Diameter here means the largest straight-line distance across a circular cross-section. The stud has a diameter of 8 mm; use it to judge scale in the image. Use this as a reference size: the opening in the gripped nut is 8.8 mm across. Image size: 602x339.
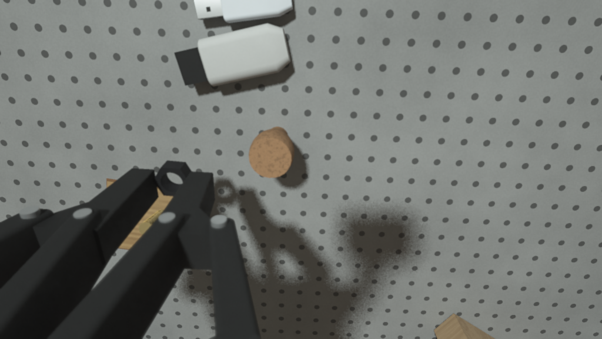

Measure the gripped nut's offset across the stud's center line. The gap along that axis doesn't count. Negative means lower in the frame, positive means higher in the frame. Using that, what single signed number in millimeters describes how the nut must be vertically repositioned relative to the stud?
-33.0 mm
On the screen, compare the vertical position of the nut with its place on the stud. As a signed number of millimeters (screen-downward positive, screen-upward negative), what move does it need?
+33.0 mm
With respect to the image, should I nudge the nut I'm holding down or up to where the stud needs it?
down
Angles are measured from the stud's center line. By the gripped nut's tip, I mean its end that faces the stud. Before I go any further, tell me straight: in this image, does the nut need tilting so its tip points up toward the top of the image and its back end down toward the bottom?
No
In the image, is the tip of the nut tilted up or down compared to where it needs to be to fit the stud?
up
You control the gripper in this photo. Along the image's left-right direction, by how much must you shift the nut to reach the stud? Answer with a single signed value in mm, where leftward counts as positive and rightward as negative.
+26.5 mm
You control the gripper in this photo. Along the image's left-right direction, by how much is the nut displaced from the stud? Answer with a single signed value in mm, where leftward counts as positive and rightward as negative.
-26.5 mm
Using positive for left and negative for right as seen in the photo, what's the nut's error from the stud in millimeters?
-26.5 mm
